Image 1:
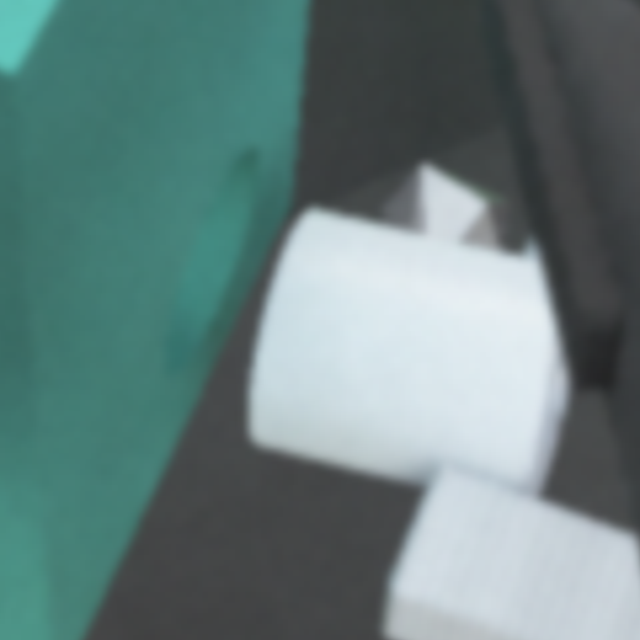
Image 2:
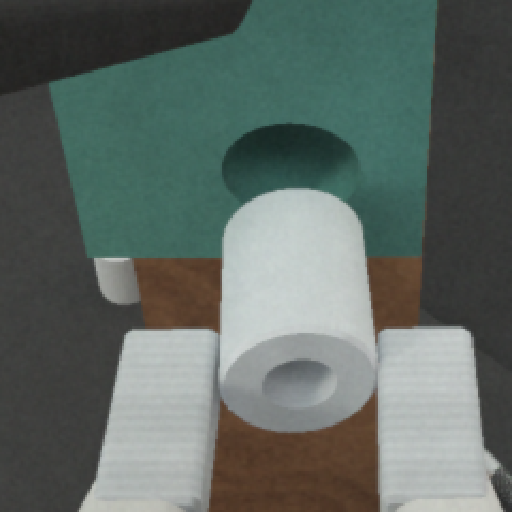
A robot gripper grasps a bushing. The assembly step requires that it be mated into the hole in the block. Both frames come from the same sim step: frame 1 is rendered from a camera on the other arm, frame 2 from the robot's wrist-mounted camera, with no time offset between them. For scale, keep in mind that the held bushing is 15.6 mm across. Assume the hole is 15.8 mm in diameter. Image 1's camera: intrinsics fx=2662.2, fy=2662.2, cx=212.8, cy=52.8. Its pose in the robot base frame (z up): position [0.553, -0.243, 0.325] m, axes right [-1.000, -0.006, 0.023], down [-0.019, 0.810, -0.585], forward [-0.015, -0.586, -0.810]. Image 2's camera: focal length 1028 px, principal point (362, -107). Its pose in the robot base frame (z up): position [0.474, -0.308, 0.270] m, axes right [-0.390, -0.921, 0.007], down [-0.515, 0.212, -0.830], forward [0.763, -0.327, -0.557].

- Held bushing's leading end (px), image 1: (286, 326)
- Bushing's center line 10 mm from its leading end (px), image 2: (296, 314)
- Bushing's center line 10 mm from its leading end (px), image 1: (434, 362)
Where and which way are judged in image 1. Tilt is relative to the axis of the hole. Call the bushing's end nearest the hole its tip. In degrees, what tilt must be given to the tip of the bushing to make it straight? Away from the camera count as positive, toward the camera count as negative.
-2°
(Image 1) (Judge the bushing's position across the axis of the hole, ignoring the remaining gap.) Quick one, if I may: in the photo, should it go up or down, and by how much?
Up, 2.3 mm
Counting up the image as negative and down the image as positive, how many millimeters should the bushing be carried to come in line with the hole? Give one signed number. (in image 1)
-2.3 mm
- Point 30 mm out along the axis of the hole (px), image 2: (275, 436)
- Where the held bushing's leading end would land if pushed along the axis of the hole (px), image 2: (295, 202)
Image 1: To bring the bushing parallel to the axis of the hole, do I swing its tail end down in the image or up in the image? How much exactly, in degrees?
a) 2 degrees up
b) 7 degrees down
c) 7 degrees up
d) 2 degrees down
b
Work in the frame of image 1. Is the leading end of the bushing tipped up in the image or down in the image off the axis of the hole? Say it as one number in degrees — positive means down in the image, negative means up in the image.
7
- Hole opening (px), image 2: (291, 172)
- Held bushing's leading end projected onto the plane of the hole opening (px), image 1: (212, 299)
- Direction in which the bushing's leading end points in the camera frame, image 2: [-0.09, -0.47, 0.88]
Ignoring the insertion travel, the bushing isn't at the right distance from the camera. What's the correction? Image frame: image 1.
Bring it closer to the camera.
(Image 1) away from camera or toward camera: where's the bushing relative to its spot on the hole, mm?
away from camera, 4.6 mm
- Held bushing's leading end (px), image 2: (293, 240)
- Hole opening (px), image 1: (212, 261)
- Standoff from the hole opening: 5.2 mm
